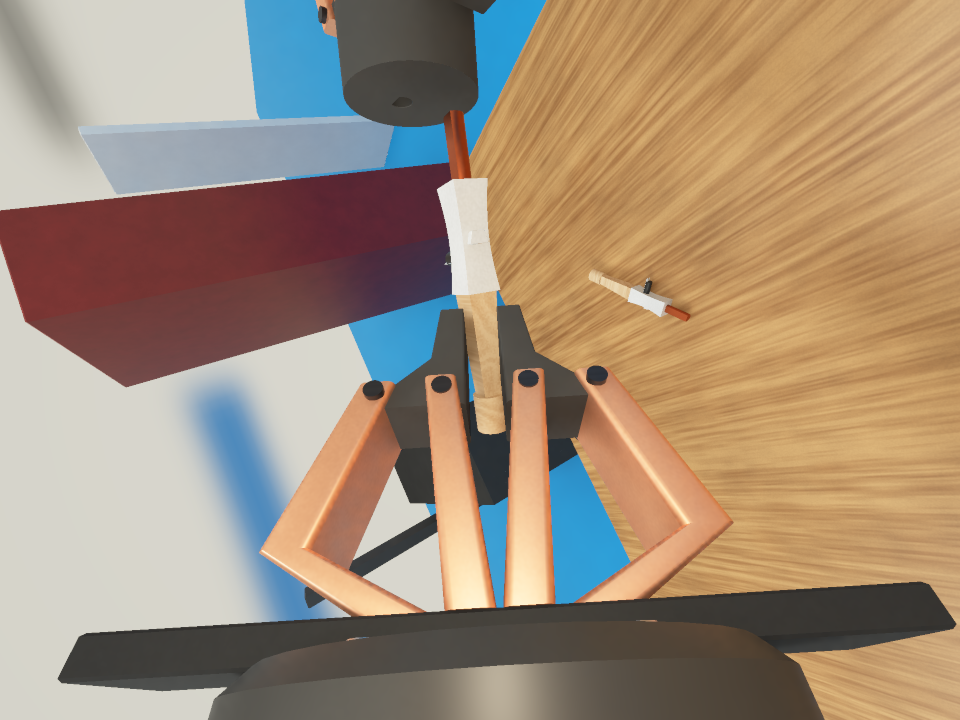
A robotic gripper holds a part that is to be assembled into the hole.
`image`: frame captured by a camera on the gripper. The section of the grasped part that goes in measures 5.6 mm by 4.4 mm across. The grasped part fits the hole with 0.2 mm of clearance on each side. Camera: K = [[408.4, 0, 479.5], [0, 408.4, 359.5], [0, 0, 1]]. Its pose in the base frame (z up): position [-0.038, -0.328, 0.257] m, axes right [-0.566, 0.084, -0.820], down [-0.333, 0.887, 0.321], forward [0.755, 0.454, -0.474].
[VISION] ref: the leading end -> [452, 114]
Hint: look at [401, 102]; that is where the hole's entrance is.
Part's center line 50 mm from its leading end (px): [478, 312]
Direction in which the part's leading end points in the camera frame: [-0.13, -0.96, -0.23]
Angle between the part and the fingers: 55°
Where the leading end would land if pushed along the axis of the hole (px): [449, 68]
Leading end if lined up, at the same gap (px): [405, 142]
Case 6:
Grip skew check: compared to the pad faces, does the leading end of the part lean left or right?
Left
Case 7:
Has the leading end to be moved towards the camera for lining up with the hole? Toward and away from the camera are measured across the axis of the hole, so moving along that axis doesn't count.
No
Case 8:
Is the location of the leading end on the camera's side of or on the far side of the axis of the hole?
Camera's side
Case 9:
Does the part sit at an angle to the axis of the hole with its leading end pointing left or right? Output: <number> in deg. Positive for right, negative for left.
-4
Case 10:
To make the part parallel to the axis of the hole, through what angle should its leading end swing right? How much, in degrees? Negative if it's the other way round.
4
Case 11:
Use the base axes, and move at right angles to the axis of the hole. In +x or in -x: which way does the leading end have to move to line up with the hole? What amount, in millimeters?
+x, 20 mm
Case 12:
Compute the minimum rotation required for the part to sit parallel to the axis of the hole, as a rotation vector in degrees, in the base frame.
[6, 1, 2]
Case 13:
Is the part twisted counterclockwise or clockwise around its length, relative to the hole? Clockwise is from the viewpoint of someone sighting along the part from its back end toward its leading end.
Counterclockwise
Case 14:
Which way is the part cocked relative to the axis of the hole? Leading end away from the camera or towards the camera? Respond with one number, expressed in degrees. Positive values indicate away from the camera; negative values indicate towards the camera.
-5
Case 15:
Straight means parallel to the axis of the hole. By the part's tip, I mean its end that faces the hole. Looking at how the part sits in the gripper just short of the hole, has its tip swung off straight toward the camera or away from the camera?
Its tip has swung 5° toward the camera.
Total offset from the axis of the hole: 21 mm
